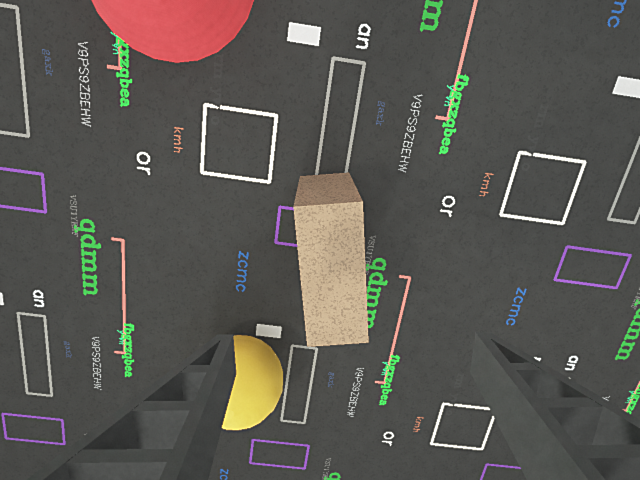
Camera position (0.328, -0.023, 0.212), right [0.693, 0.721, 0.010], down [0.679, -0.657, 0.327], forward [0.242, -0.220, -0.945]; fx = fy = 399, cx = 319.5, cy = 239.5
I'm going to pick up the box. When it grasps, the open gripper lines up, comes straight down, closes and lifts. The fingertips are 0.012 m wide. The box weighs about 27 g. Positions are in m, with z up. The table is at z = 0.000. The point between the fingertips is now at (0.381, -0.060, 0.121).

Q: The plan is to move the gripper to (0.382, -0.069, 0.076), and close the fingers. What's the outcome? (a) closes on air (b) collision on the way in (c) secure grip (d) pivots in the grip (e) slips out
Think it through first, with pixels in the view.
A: Open fingertips: (243, 300) and (411, 299)
Their height above the table: 0.076 m
Way in: clear.
Between the pads: nothing. They close 0.010 m short of it.
Answer: a

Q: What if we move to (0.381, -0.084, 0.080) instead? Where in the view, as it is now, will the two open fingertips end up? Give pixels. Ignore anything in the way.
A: (212, 328) and (381, 327)

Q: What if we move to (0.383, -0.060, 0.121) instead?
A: (240, 358) and (476, 356)
